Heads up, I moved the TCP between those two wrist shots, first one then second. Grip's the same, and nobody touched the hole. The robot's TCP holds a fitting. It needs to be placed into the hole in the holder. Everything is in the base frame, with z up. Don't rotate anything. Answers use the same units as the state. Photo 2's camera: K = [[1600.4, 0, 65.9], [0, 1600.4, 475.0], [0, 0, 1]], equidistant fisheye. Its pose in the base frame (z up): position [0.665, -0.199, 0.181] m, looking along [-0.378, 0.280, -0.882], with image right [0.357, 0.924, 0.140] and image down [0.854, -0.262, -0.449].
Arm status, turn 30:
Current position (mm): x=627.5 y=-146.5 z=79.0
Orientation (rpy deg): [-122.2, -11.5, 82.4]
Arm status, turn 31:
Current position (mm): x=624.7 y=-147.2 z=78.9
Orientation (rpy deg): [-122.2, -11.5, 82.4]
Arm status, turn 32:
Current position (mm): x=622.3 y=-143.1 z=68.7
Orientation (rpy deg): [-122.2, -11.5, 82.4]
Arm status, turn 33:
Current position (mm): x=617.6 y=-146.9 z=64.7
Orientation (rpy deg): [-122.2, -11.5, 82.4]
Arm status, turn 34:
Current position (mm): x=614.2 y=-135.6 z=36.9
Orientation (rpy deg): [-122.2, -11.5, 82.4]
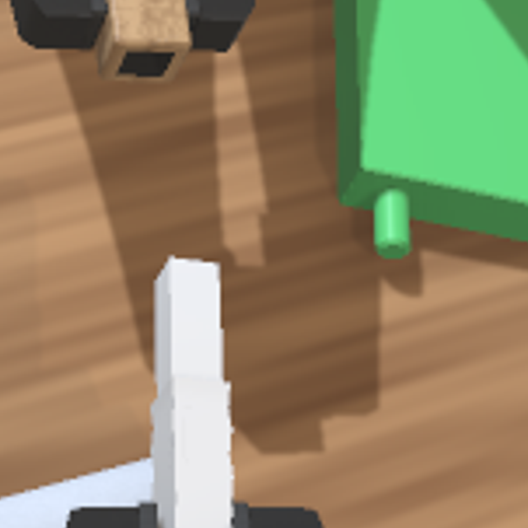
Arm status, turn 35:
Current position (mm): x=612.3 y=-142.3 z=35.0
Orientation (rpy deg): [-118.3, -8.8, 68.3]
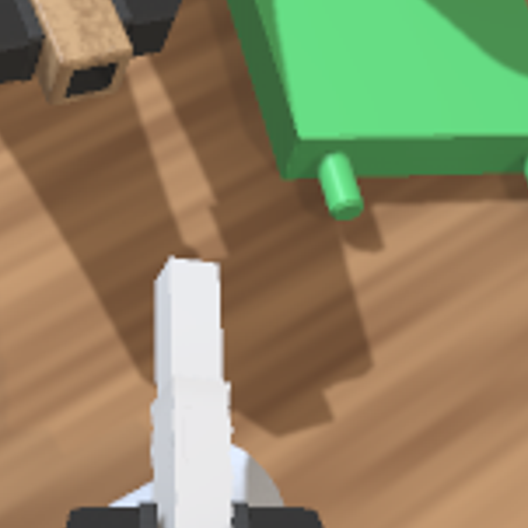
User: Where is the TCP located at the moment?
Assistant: x=612.3 y=-142.3 z=35.0
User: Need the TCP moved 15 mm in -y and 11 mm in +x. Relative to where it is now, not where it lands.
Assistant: x=11.0 y=-15.0 z=0.0
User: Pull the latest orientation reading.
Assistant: [-118.3, -8.8, 68.3]
